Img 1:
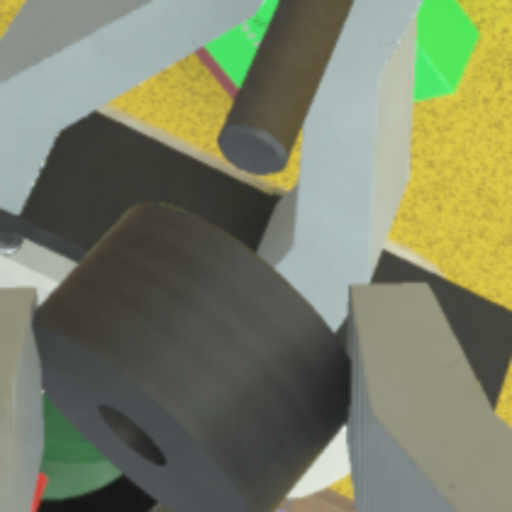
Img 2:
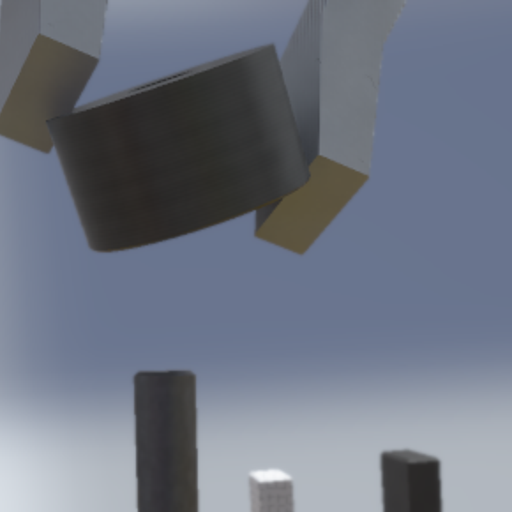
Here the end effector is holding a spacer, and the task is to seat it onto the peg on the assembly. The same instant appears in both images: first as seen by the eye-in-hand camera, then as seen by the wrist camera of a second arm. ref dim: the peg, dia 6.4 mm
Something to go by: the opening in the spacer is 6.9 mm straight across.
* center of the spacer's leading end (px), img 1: (242, 309)
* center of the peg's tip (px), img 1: (250, 154)
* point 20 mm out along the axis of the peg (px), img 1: (168, 344)
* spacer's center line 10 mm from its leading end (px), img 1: (161, 402)
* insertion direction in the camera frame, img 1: [0.34, -0.75, 0.58]
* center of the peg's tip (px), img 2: (164, 370)
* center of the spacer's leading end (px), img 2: (199, 213)
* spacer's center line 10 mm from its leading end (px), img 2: (169, 116)
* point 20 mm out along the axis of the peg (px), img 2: (159, 169)
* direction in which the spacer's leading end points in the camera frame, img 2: [0.30, 0.89, 0.35]
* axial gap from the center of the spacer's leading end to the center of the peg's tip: 15.9 mm
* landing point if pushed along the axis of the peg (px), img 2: (202, 369)
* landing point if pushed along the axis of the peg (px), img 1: (303, 158)

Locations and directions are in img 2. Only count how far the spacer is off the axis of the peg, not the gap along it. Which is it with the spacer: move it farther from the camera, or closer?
Move it closer to the camera, 2.9 mm.

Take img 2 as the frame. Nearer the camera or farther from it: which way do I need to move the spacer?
Nearer the camera.

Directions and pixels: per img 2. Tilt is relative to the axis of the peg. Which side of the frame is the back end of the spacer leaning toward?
Left

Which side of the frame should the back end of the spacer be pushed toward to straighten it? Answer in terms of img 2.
Right

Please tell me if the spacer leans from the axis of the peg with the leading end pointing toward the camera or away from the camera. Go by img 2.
away

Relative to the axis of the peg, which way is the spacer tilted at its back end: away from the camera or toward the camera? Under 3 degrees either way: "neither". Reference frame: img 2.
toward

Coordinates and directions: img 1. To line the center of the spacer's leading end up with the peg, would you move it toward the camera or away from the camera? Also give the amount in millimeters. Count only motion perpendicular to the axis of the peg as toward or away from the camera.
2.5 mm away
